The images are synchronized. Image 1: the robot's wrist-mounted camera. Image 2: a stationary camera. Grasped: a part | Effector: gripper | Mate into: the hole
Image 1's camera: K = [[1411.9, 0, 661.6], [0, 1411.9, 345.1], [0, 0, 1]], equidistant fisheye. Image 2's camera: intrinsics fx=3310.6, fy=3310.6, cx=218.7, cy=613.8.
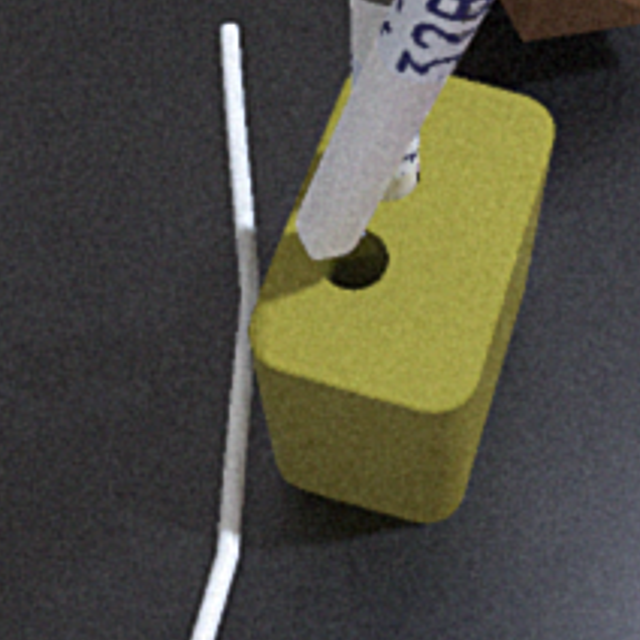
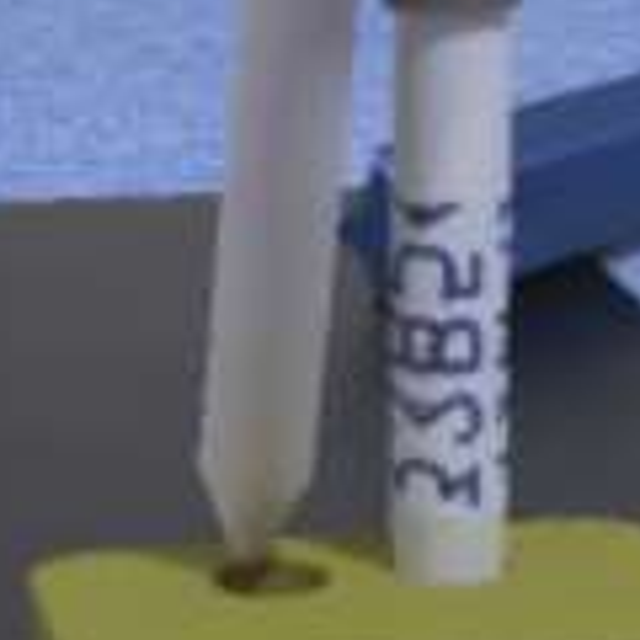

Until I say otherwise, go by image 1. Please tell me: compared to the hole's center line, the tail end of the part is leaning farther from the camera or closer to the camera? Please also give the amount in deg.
3° closer

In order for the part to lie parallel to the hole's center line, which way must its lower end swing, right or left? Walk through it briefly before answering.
Lower end at (316, 252)
50 mm back along its center line: (422, 38)
If it were straight, that would be at (297, 16)
The difference has a component of 124.0 px right
At about 9.88 px/mm, that's 124.0 / 9.88 = 12.6 mm
Its tail end leans asin(12.6 / 50) = 15° that way, so its lower end points left
Final answer: right

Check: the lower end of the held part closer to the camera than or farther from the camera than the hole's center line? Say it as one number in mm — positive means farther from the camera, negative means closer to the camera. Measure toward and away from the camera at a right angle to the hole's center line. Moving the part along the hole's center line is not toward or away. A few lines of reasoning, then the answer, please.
Image 1: lower end at (316, 252), hole at (353, 258)
Image 2: lower end at (247, 555), hole at (269, 578)
Let g be the gap along the axis, d the offset away from image 1's camera, and s the offset to the right in image 1
s ≈ -4.8 mm
In image 1 it looks 1.1 mm out along the axis: 0.47 g + 0.88 d + 0.02 s = 1.1
In image 2 it looks 1.8 mm out along the axis: 0.95 g + 0.16 d - 0.26 s = 1.8
Solving: g = 0.4 mm, d = 1.2 mm
Final answer: 1.2

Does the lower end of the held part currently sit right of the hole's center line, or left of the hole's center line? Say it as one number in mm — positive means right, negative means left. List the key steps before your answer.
Lower end at (316, 252), hole at (353, 258)
Gap along the axis ≈ 0.4 mm
Pushed straight in, it lands at (316, 253)
Its miss has a component of 36.7 px left
Scale that way ≈ 7.59 px/mm
Offset = 36.7 / 7.59 = 4.8 mm
Final answer: -4.8
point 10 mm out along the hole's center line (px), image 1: (352, 220)
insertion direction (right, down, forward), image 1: [-0.17, 0.42, 0.89]
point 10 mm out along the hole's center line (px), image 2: (267, 451)
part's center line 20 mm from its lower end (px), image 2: (269, 324)
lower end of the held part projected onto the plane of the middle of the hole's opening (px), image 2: (248, 560)
